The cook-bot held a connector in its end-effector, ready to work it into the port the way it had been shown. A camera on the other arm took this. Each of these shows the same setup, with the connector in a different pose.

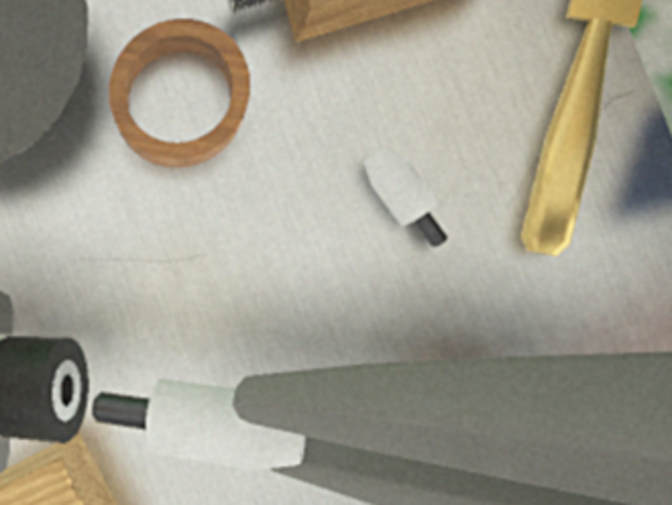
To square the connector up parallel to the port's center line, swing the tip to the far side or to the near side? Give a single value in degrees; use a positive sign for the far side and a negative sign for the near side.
+5
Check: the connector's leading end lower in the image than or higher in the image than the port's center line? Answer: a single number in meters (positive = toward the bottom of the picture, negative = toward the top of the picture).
+0.002
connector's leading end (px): (95, 406)

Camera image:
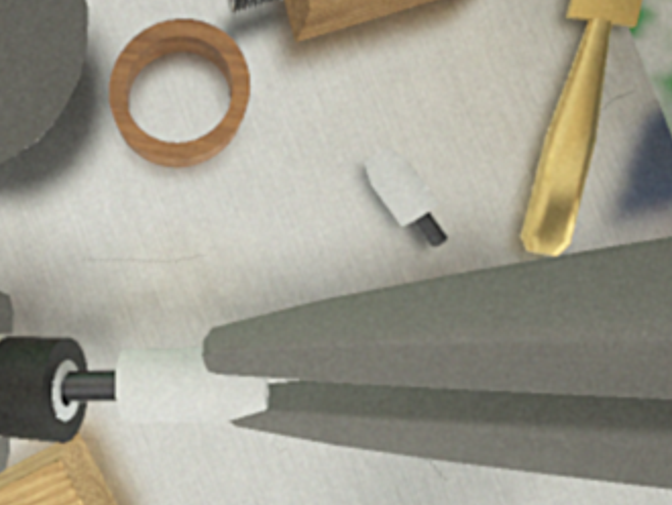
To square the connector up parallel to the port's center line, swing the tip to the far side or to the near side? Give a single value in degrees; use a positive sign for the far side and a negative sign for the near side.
+7
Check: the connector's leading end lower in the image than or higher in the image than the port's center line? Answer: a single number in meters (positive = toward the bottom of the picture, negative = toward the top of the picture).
-0.001
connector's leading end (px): (65, 386)

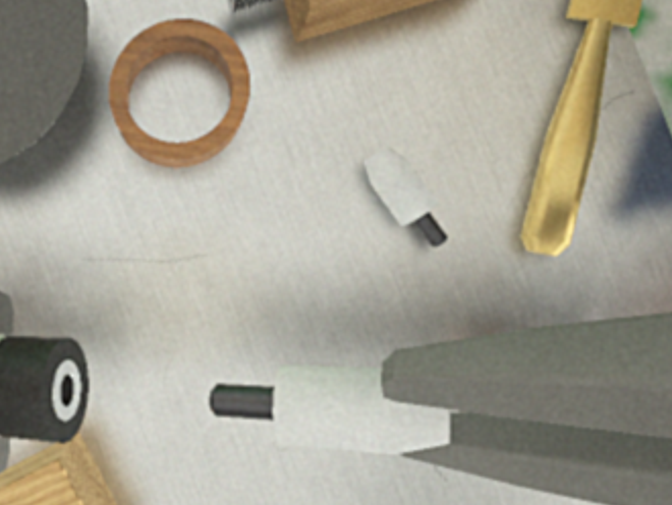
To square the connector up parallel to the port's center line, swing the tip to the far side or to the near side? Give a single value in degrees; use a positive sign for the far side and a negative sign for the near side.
0
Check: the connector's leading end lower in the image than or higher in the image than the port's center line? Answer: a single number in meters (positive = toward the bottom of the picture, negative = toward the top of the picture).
0.000
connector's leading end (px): (212, 399)

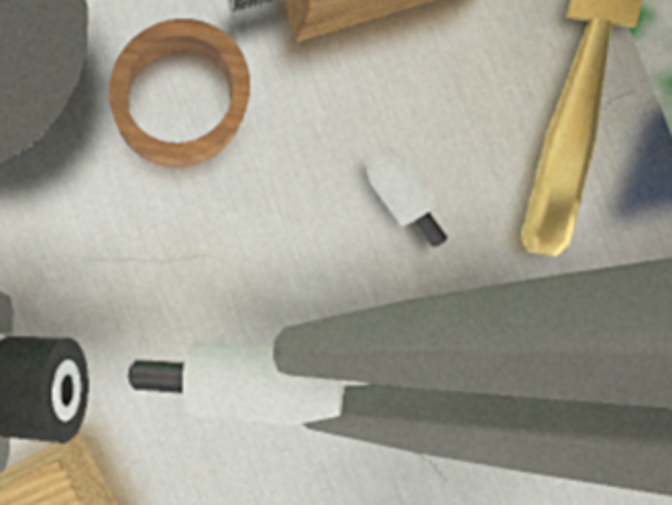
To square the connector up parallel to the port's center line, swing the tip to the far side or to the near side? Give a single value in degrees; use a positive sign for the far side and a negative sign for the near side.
+2
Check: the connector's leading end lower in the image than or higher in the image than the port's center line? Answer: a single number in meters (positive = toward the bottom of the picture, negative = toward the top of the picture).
-0.003
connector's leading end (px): (131, 374)

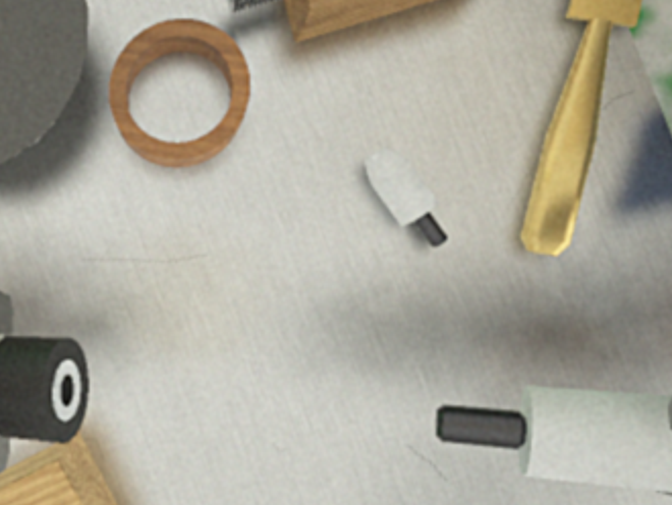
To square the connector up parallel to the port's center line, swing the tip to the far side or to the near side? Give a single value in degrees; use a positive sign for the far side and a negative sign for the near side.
+4
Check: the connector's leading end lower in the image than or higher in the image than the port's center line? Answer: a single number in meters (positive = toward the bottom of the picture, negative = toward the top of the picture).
+0.001
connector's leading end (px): (435, 422)

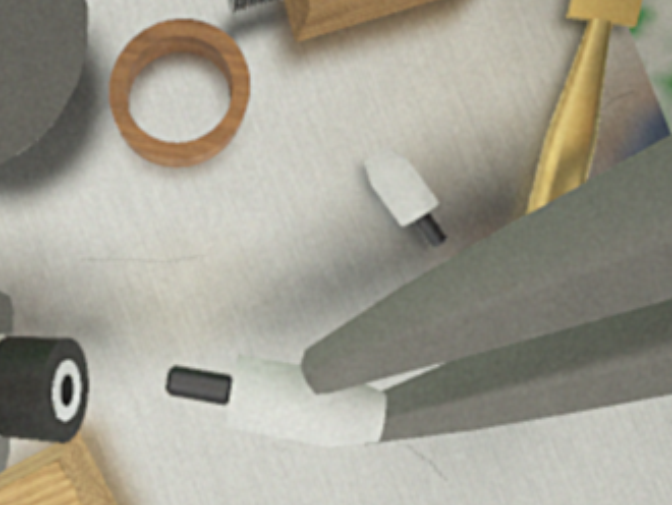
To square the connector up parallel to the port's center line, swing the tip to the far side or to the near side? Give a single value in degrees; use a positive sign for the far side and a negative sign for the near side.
+13
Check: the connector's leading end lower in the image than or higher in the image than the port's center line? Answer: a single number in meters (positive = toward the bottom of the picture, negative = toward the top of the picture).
-0.003
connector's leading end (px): (167, 379)

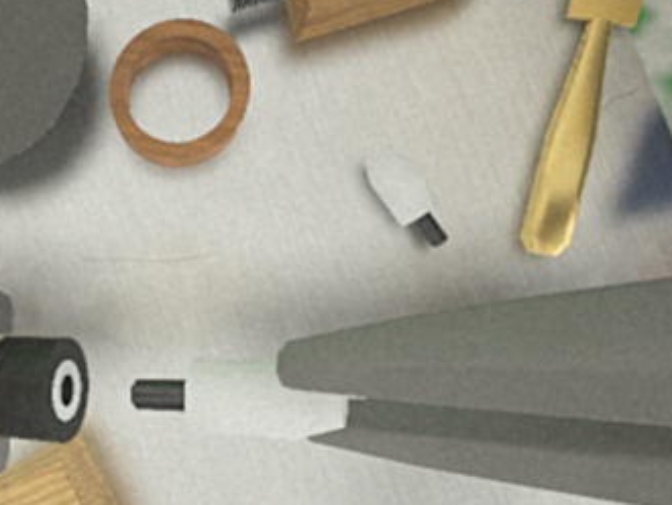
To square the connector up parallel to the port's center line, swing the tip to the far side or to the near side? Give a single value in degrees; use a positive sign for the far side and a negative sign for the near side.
+1
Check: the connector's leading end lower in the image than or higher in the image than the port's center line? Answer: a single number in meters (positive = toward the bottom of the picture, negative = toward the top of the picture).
0.000
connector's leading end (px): (133, 394)
